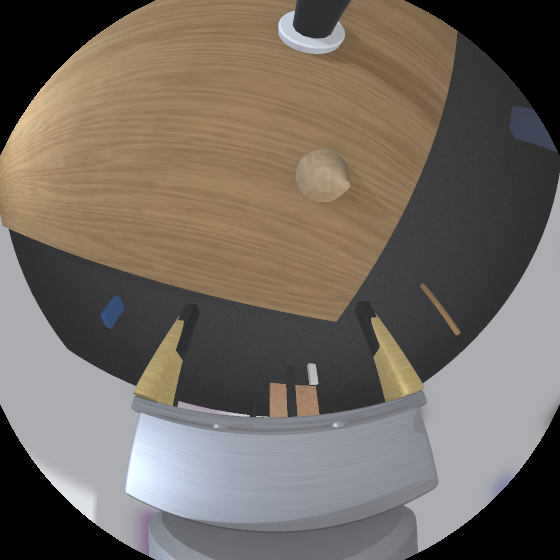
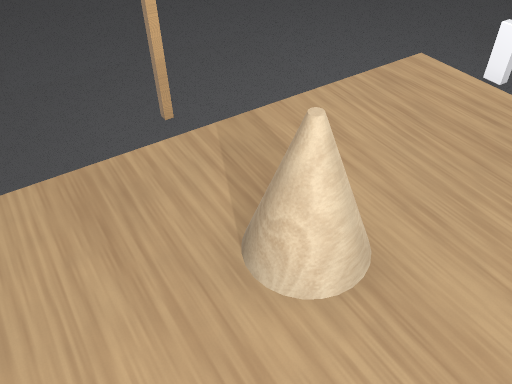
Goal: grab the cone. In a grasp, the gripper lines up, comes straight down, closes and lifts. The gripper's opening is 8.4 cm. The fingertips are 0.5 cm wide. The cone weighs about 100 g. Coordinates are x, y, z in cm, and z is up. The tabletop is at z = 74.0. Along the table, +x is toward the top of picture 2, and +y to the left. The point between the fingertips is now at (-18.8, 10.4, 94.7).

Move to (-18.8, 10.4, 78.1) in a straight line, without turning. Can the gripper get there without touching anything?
Yes.
